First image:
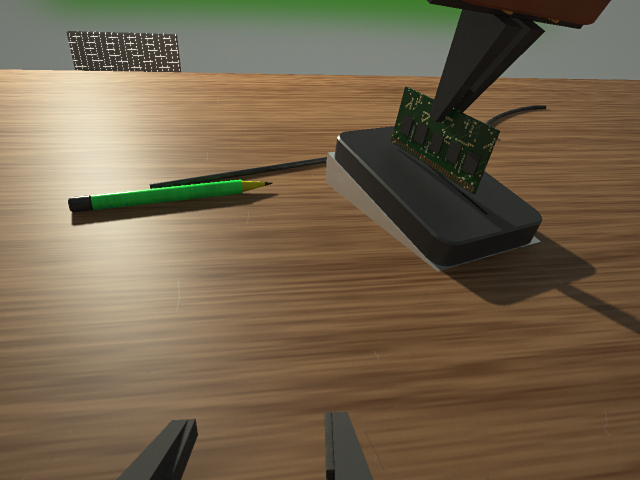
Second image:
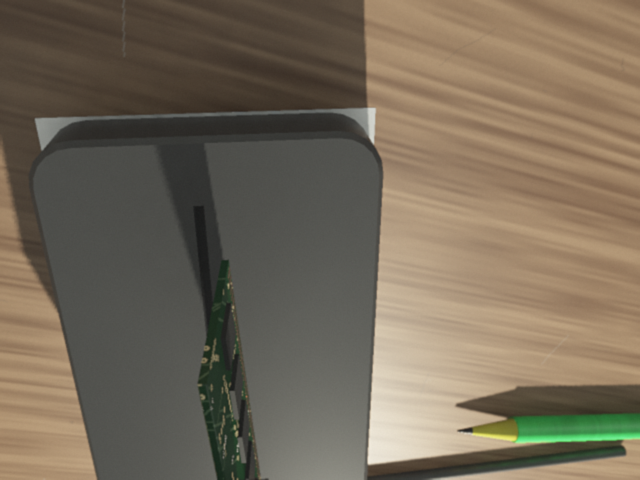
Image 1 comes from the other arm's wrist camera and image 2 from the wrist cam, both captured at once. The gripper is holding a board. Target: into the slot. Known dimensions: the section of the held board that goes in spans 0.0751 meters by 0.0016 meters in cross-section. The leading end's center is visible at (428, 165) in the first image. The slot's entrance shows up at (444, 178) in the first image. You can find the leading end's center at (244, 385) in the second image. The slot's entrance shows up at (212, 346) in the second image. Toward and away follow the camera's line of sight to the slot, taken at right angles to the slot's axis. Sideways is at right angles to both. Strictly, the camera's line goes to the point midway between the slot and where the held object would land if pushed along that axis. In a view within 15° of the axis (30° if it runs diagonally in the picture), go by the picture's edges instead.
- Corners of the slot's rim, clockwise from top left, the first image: (408, 149), (411, 148), (487, 213), (484, 213)
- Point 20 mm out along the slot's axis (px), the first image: (454, 148)
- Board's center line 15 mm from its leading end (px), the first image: (436, 142)
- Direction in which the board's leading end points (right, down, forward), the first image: [-0.17, 0.83, 0.53]
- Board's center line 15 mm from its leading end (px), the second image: (238, 434)
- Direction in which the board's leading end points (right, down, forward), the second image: [-0.03, -0.54, 0.84]
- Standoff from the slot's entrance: 5.0 mm
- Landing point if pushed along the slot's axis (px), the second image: (243, 371)
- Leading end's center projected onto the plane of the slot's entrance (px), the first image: (426, 172)
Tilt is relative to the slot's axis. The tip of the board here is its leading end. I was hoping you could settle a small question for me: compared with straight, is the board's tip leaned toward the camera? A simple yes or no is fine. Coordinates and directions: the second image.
Yes
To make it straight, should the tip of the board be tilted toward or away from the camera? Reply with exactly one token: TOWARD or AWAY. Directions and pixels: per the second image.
AWAY
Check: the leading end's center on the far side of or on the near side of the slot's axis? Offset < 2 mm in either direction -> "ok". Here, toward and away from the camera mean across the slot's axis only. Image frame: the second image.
Far side
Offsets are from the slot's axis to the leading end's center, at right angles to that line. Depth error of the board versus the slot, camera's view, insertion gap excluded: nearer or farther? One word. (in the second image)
farther
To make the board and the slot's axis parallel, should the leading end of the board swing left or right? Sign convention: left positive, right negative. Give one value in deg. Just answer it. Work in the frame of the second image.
+5
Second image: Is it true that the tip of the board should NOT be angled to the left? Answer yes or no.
no
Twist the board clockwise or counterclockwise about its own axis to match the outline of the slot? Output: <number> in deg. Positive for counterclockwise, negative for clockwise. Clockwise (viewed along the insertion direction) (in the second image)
-3
